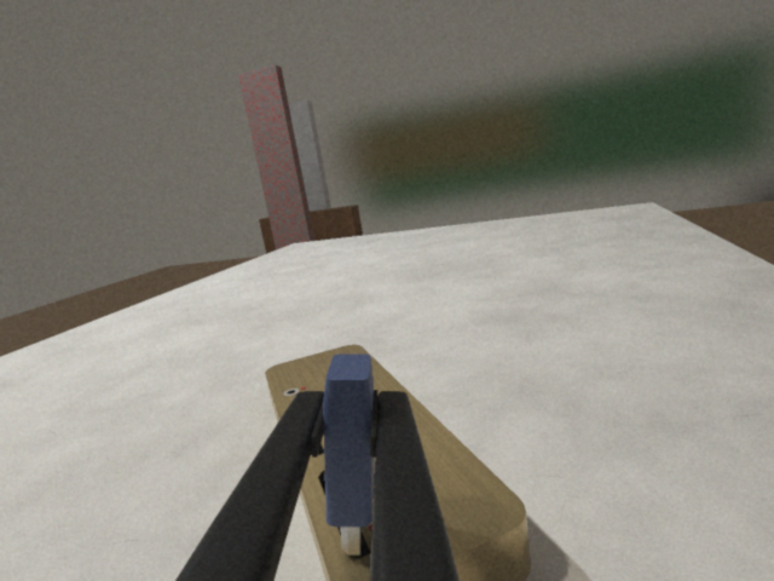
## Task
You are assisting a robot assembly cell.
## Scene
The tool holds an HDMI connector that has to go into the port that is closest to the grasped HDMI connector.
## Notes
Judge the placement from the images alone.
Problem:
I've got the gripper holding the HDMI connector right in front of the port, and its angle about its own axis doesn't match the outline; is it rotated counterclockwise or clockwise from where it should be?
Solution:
It's rotated 20° clockwise from where it should be.
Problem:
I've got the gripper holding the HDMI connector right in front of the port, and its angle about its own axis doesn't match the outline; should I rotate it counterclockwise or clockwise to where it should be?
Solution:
Rotate it 20° counterclockwise.
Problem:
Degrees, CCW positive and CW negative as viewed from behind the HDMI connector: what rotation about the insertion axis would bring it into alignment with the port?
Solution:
20°
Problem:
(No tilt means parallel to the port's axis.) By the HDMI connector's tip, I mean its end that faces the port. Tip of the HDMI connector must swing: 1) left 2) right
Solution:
2
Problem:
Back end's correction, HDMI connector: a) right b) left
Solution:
b
